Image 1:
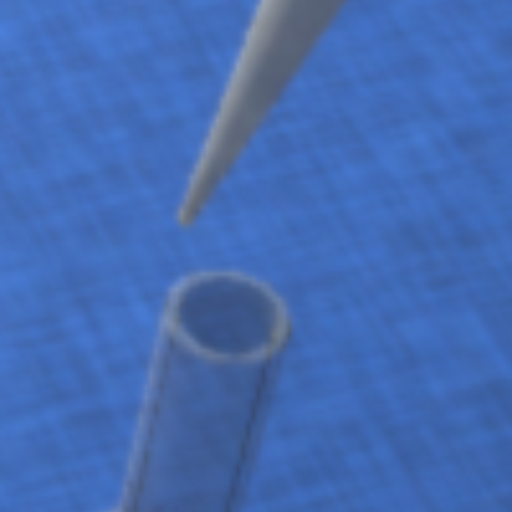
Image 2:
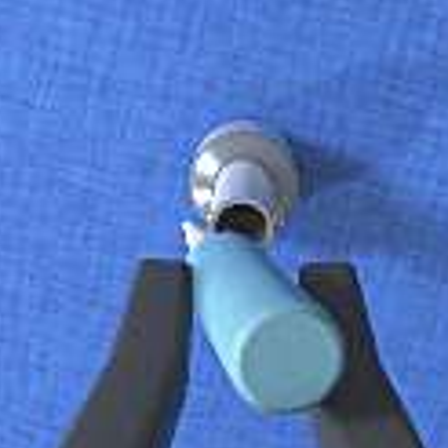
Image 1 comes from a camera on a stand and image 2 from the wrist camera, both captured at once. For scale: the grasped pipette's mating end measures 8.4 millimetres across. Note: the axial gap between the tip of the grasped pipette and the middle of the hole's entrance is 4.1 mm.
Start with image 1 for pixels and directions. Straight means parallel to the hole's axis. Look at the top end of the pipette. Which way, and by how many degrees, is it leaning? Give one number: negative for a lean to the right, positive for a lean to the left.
-10°
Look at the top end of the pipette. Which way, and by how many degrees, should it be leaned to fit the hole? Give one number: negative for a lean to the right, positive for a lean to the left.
+10°
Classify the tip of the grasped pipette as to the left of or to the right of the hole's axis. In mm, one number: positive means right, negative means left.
-6.8
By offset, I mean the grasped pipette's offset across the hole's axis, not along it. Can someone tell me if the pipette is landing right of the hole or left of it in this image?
It's landing left of it.
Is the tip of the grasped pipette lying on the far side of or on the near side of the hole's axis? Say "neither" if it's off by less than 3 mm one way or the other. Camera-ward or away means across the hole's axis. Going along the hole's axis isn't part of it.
far side
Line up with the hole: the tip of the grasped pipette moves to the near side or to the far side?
near side
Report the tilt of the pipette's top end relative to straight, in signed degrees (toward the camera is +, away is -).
+5°
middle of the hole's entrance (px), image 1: (228, 315)
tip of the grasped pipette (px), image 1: (185, 220)
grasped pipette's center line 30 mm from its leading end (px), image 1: (275, 50)
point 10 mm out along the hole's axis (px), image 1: (243, 253)
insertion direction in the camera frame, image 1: [-0.02, 0.65, 0.76]
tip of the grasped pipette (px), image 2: (187, 224)
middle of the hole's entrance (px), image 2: (241, 229)
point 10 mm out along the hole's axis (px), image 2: (241, 241)
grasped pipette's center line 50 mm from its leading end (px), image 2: (227, 278)
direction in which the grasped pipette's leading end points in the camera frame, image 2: [-0.19, -0.14, 0.97]
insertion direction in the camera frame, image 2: [-0.01, -0.19, 0.98]
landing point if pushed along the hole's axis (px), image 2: (189, 220)
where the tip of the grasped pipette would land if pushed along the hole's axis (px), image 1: (179, 245)
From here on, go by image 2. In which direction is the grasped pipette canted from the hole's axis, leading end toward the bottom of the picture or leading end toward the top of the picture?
down
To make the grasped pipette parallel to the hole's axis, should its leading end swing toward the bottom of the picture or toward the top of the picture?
up
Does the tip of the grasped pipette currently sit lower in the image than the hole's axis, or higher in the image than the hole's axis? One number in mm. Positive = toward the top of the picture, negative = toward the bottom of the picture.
+2.0
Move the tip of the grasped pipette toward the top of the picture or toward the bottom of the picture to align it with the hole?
down
